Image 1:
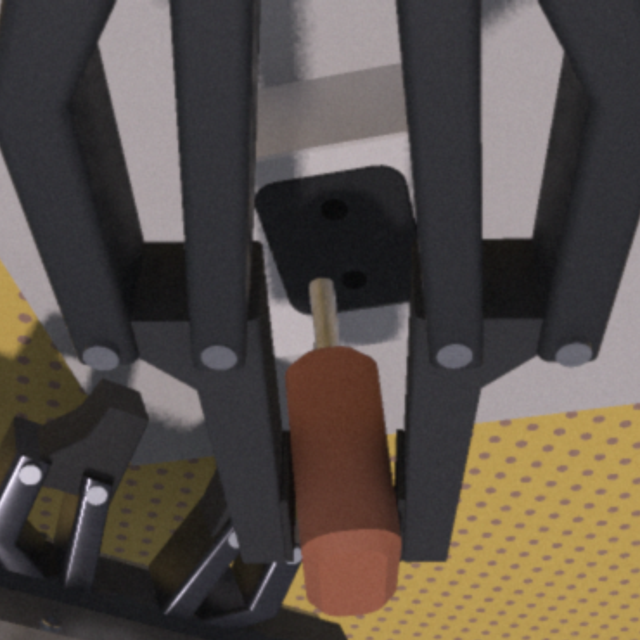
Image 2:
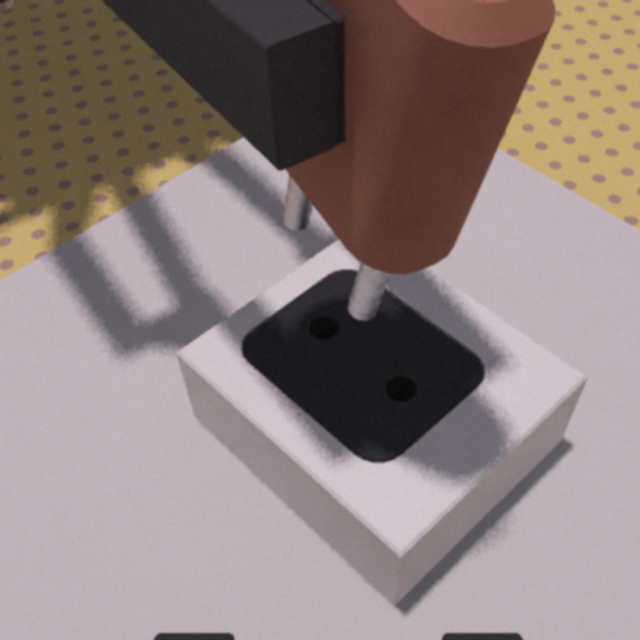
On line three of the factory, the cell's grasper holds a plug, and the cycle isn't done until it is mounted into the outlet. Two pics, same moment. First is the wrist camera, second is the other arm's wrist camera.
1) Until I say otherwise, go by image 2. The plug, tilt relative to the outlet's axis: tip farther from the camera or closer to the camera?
Farther

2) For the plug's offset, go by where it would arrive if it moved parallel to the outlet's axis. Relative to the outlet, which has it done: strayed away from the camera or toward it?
away

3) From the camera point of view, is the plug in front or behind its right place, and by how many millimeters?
Behind, 1.1 mm

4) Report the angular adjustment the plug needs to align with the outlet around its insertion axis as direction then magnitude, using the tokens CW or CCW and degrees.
CCW 11
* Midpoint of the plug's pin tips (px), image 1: (322, 313)
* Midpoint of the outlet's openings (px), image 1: (344, 246)
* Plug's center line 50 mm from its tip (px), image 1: (350, 563)
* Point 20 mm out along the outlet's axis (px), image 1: (344, 320)
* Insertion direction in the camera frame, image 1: [0.00, -0.83, 0.56]
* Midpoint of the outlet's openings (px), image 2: (361, 357)
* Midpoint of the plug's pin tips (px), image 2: (328, 265)
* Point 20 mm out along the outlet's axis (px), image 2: (363, 278)
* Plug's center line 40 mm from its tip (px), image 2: (384, 33)
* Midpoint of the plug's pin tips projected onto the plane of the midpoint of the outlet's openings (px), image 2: (330, 352)
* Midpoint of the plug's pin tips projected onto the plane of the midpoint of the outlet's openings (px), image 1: (324, 231)
